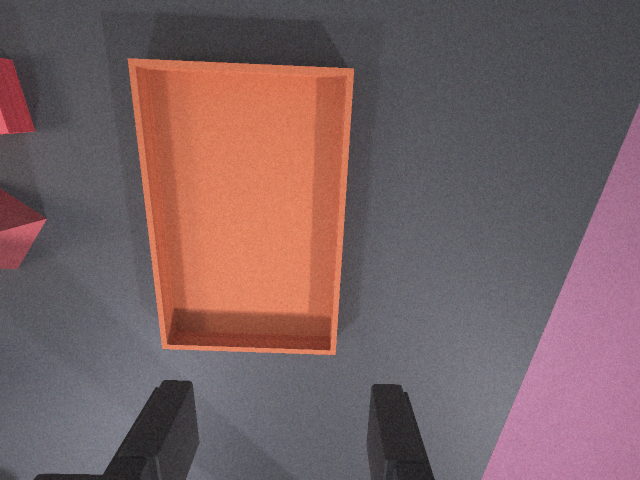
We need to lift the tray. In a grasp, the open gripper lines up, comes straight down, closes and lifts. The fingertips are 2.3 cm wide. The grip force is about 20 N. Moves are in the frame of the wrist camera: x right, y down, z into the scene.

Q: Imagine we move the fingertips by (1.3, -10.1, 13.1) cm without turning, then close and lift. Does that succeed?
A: Yes.

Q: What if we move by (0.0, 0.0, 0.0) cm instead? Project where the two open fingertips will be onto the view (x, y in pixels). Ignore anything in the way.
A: (197, 413) and (369, 416)
